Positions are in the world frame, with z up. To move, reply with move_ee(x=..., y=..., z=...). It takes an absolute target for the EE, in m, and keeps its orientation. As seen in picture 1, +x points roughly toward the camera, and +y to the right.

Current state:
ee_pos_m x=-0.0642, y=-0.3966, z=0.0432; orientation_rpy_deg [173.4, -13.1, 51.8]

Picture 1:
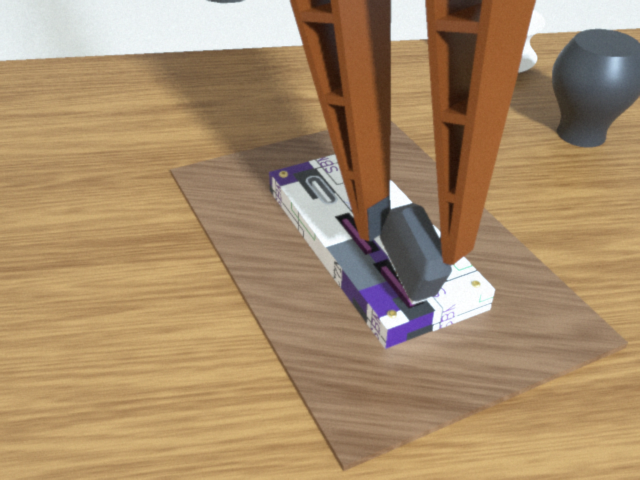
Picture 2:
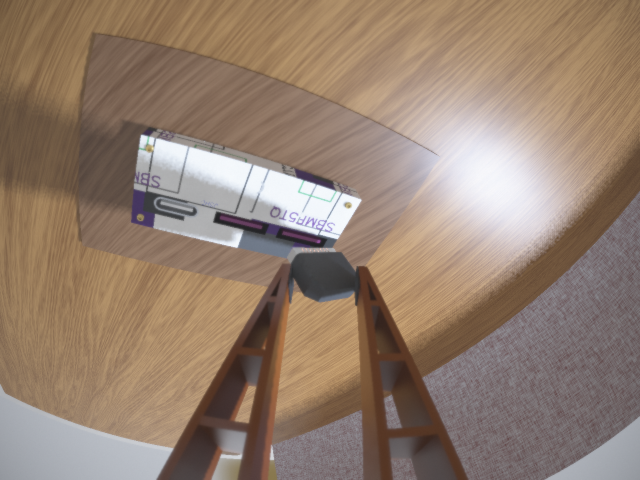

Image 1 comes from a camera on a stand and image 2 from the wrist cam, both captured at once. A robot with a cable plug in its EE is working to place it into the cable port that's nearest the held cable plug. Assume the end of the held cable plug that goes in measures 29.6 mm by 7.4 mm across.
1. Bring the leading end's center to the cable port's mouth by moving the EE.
move_ee(x=-0.0679, y=-0.3981, z=0.0329)
